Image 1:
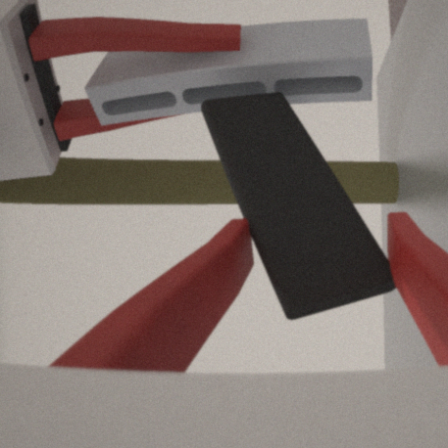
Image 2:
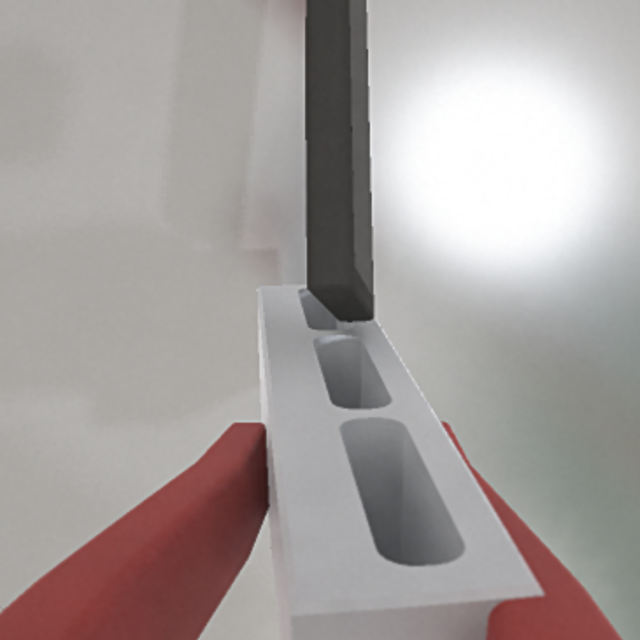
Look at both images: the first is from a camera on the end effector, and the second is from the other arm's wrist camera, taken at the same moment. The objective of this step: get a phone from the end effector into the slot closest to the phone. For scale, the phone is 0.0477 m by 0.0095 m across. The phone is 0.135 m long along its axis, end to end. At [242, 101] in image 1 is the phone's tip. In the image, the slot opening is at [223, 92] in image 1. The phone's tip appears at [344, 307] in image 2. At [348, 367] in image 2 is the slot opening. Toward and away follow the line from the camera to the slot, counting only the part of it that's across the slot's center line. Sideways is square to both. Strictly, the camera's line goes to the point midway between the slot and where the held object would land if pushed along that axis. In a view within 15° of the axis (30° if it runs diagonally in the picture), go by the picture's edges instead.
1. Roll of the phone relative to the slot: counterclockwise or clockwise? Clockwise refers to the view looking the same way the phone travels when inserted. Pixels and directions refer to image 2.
clockwise

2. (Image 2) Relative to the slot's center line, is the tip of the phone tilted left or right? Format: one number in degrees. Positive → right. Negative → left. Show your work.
Tip at [344, 307]
50 mm back along its center line: [340, 99]
If it were straight, that would be at [347, 79]
The difference has a component of 6.8 px left
At about 4.55 px/mm, that's 6.8 / 4.55 = 1.5 mm
Its tail end leans asin(1.5 / 50) = 2° that way, so its tip points right
Final answer: 2

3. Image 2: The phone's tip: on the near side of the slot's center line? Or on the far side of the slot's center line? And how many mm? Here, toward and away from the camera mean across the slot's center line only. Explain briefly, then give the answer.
Image 2: tip at [344, 307], slot at [348, 367]
Image 1: tip at [242, 101], slot at [223, 92]
Let g be the gap along the axis, d the offset away from image 2's camera, and s the offset to the right in image 2
s ≈ -0.9 mm
In image 2 it looks 13.3 mm out along the axis: 0.95 g + 0.31 d = 13.3
In image 1 it looks 11.8 mm across the axis (right is positive): 0.95 d + 0.3 s = 11.8
Solving: g = 9.9 mm, d = 12.7 mm
Final answer: 12.7 mm to the far side

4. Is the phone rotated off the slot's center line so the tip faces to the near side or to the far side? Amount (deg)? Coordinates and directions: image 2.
23° to the near side

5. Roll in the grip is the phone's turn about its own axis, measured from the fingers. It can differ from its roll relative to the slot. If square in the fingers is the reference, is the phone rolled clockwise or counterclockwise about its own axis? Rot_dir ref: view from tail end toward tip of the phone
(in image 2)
clockwise
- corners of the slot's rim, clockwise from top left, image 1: [180, 89], [264, 80], [267, 97], [185, 105]
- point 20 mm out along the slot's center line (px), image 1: [217, 113]
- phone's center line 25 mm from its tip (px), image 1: [255, 127]
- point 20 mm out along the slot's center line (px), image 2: [348, 274]
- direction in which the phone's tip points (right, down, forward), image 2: [0.03, 1.00, 0.04]
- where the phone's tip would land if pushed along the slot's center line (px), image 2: [344, 349]
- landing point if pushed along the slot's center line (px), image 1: [245, 91]
